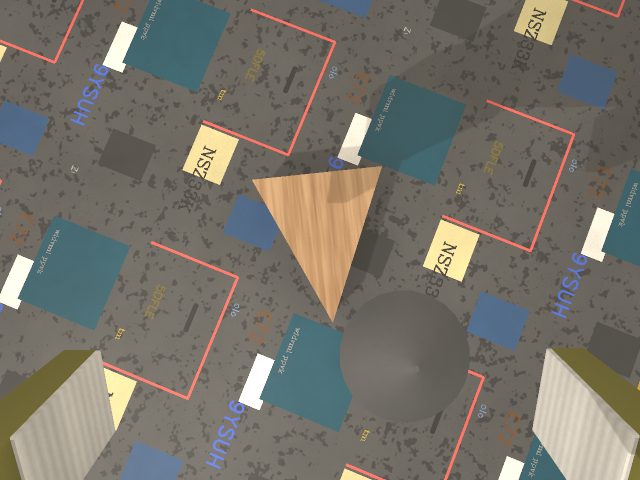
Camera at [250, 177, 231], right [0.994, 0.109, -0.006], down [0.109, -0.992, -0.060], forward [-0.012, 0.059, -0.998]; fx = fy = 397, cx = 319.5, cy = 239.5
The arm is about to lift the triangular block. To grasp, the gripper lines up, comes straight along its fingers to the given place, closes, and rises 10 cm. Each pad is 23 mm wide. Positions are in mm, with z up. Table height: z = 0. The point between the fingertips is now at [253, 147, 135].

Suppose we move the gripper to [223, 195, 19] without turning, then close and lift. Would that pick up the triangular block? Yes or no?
Yes
